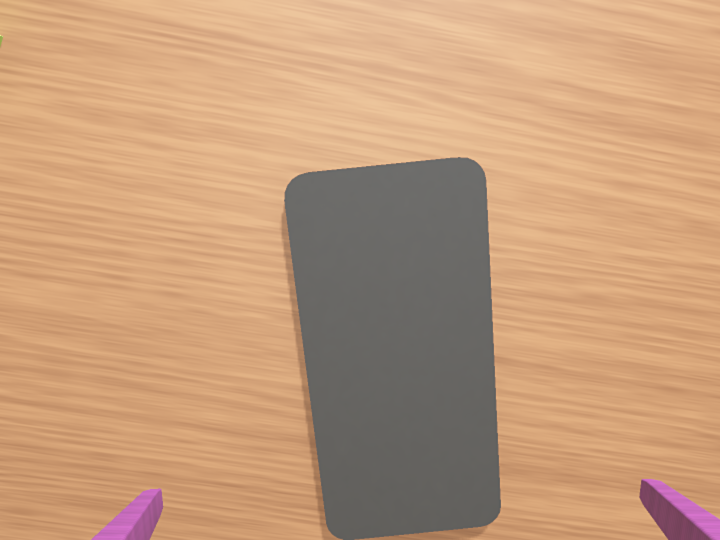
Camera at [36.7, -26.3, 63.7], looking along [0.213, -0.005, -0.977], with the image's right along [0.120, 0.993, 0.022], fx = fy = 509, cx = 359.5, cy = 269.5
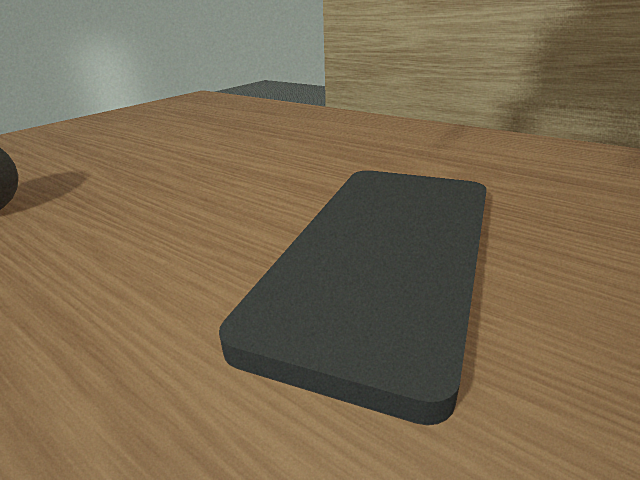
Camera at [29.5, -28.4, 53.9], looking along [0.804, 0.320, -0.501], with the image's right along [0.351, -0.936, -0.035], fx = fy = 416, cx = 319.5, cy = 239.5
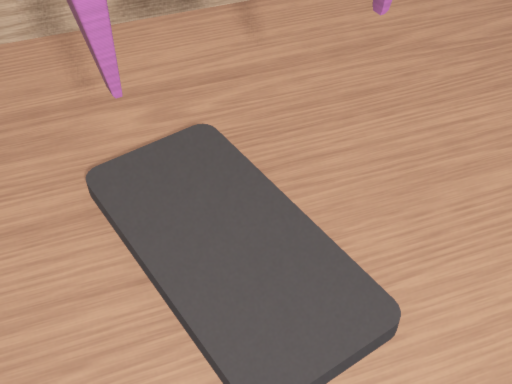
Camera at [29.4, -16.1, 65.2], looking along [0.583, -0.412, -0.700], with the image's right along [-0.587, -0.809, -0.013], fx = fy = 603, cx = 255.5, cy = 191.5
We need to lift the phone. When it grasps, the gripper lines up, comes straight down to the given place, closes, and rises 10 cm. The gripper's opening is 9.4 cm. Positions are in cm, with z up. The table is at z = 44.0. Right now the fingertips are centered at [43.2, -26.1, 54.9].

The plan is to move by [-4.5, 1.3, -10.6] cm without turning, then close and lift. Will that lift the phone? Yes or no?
Yes

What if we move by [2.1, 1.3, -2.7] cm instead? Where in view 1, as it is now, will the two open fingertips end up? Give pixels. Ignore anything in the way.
[266, 493] and [630, 486]

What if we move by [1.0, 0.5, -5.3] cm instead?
[249, 411] and [558, 405]

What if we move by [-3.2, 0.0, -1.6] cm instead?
[157, 315] and [598, 309]
